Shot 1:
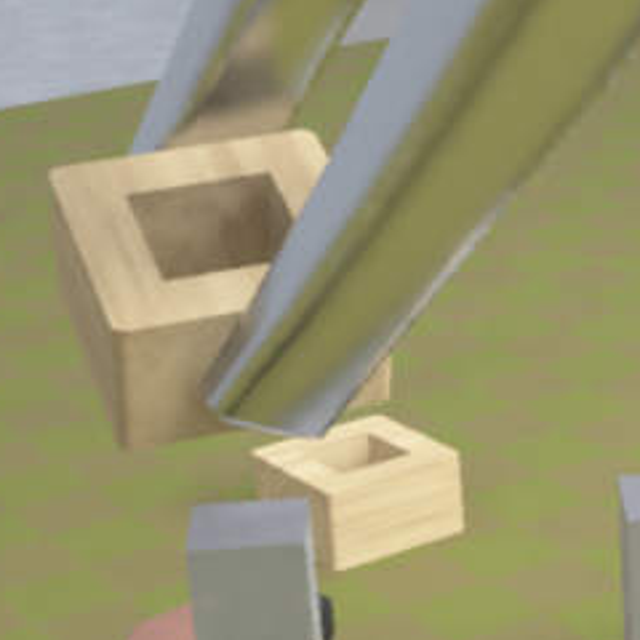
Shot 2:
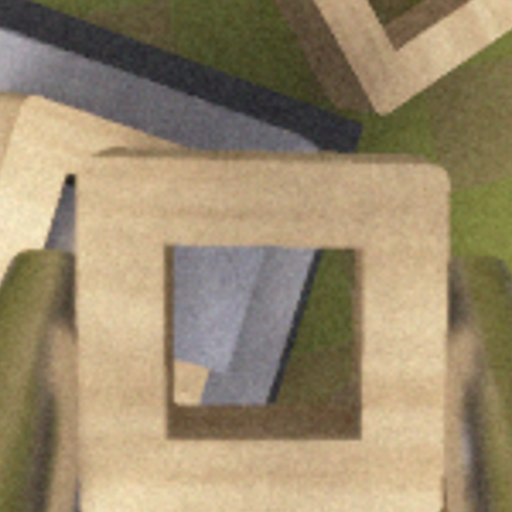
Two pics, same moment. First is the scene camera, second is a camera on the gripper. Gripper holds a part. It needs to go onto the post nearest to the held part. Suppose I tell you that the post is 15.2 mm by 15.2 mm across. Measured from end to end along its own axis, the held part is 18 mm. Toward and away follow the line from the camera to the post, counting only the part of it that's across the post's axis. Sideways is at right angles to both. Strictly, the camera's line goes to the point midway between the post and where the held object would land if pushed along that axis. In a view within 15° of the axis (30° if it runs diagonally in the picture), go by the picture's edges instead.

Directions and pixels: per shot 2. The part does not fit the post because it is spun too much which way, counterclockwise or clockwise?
counterclockwise
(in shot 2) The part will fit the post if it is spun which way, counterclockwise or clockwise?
clockwise
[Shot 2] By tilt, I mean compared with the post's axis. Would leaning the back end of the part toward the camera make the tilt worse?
Yes
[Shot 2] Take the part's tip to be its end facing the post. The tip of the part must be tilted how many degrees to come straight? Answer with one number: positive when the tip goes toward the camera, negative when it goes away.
+19°
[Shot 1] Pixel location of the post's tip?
(248, 523)
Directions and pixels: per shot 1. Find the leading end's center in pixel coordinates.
(220, 344)
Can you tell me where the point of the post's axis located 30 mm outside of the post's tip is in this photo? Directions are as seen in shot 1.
(225, 302)
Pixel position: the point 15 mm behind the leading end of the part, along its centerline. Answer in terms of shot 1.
(218, 247)
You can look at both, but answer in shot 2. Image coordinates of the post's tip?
(185, 294)
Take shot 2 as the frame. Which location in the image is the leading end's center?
(264, 316)
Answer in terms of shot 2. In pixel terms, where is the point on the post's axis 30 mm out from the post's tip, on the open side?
(279, 335)
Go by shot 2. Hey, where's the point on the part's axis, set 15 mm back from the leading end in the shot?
(264, 338)
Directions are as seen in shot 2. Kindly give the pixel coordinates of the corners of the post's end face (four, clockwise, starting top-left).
(144, 211), (265, 250), (225, 373), (103, 339)
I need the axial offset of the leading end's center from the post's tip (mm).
24.6 mm
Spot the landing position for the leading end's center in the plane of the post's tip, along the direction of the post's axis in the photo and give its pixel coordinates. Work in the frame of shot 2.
(189, 284)
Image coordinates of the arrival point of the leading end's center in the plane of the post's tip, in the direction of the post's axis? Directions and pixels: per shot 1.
(239, 524)
